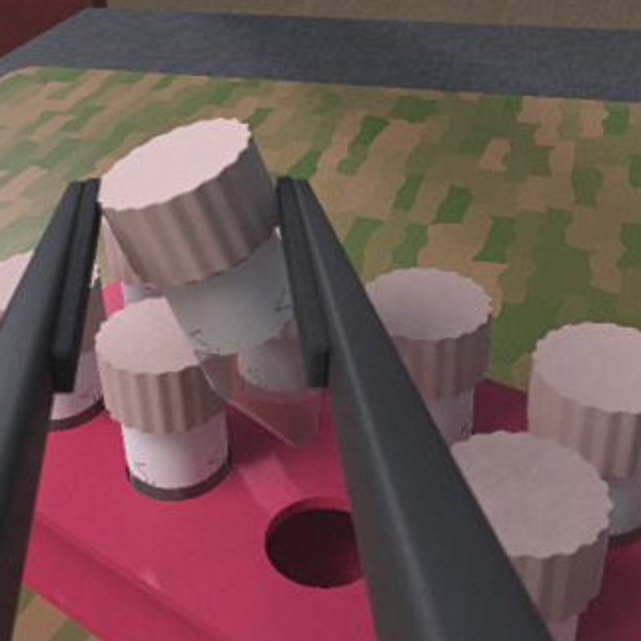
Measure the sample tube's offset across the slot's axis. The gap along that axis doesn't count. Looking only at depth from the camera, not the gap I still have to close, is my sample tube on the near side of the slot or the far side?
It's on the far side.
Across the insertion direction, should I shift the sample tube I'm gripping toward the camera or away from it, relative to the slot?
I should shift it toward the camera.
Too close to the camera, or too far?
Too far.
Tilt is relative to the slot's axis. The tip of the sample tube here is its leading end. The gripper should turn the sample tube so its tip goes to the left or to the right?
So the tip goes to the left.
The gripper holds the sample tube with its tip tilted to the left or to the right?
The tip is tilted to the right.
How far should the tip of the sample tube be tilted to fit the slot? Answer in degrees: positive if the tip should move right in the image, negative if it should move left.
-18°
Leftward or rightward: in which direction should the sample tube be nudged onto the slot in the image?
Rightward
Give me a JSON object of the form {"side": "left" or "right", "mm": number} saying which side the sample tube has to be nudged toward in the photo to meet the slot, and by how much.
{"side": "right", "mm": 2.7}
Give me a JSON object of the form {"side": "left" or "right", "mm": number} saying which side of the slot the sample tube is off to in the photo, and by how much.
{"side": "left", "mm": 2.7}
